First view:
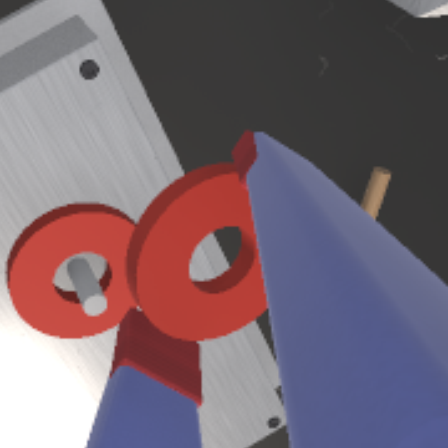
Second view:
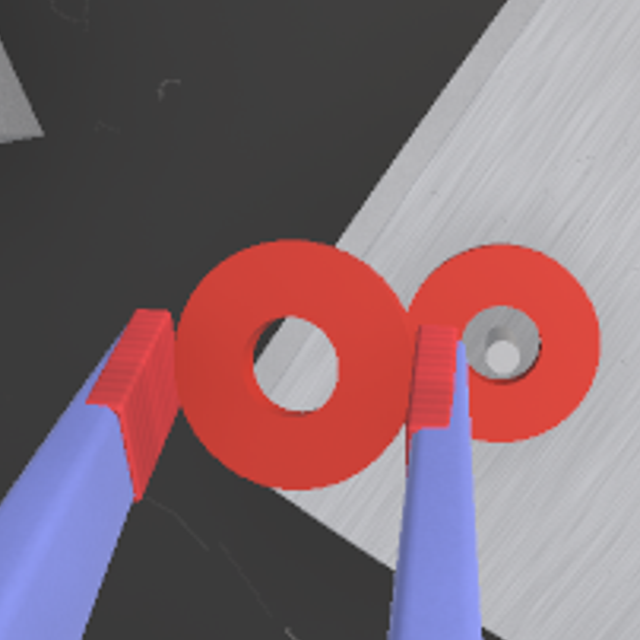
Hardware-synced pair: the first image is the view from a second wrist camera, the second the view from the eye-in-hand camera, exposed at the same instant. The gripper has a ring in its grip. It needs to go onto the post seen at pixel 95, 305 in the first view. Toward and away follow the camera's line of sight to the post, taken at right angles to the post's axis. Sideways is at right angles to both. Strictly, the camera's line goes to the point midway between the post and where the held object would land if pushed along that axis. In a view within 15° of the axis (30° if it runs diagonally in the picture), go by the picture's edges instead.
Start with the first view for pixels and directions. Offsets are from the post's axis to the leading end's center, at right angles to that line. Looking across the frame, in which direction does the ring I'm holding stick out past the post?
To the right.
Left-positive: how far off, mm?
-29 mm
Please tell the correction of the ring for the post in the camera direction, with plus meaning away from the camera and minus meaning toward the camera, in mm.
+16 mm
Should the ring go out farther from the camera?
Yes
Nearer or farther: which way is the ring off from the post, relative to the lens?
Nearer
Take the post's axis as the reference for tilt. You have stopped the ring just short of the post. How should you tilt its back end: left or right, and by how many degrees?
Left, 7°
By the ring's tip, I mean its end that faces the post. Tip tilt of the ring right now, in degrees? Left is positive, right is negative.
+7°
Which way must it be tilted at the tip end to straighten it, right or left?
right
